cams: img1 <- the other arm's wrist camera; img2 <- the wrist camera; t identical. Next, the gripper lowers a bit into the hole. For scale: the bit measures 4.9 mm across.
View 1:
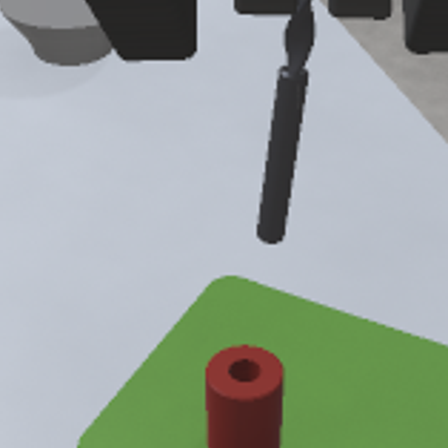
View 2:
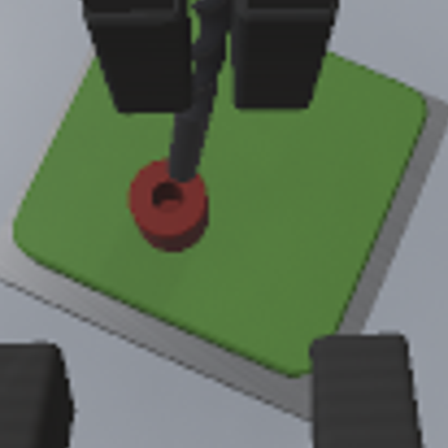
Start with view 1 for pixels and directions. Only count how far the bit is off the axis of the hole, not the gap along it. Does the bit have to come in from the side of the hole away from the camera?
No
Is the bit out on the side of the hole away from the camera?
No
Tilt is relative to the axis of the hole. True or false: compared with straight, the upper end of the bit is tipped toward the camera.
False
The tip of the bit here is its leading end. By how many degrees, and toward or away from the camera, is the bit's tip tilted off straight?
3 degrees, toward the camera.
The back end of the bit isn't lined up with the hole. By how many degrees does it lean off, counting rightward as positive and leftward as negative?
+5°
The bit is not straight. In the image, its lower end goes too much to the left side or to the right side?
left
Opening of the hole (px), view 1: (244, 370)
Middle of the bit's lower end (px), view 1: (269, 237)
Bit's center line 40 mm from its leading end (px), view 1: (300, 25)
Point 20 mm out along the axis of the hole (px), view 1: (246, 292)
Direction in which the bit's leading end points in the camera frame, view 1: [-0.14, 0.87, 0.48]
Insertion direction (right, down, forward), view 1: [-0.05, 0.85, 0.53]
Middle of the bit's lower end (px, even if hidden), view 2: (182, 169)
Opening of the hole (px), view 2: (167, 197)
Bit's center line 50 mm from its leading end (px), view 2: (205, 52)
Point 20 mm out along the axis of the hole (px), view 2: (162, 174)
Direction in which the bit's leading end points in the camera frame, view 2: [-0.09, 0.26, 0.96]
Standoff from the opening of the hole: 34.6 mm
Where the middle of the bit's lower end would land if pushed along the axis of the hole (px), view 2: (188, 209)
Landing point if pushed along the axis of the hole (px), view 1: (265, 380)
